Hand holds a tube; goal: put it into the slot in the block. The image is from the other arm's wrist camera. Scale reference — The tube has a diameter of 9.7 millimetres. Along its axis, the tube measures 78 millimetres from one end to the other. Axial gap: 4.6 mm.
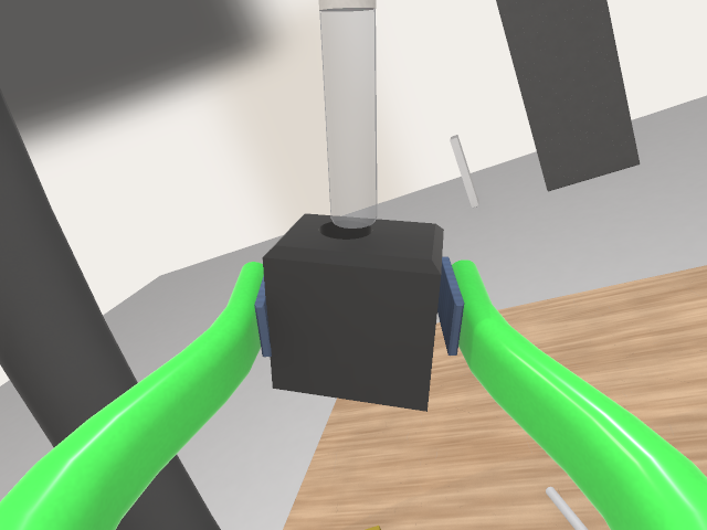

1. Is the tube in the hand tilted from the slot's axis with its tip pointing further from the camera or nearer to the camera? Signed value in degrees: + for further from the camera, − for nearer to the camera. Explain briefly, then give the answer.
If it were straight, the tube would be seen about 70° from end-on
It's seen about 69° from end-on
Its back end leans 70 - 69 = 1° nearer to the camera, so its tip points further from the camera
Final answer: 1
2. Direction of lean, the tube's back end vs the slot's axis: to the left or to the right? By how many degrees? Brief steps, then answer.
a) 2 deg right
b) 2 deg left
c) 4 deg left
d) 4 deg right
Tip at (354, 220)
30 mm back along its center line: (349, 65)
If it were straight, that would be at (356, 65)
The difference has a component of 6.8 px to the left
At about 5.51 px/mm, that's 6.8 / 5.51 = 1.2 mm
Its back end leans asin(1.2 / 30) = 2° that way, so its tip points to the right
Final answer: b
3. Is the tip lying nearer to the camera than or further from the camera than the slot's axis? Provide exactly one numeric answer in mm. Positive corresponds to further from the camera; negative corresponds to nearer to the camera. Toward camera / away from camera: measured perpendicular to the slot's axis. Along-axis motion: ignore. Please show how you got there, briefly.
Tip at (354, 220), slot at (345, 229)
Gap along the axis ≈ 4.6 mm
Pushed straight in, it lands at (353, 241)
Its miss has a component of 11.8 px nearer to the camera
Scale that way ≈ 1.65 px/mm
Offset = 11.8 / 1.65 = 7.2 mm
Final answer: -7.2
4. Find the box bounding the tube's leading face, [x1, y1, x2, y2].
[333, 213, 375, 228]
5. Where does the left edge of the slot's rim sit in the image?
(318, 229)
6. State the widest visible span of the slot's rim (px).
53
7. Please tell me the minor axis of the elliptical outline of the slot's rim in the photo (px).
19
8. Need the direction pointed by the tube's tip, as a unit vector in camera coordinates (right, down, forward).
[0.03, 0.90, 0.43]
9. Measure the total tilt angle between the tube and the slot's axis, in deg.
3
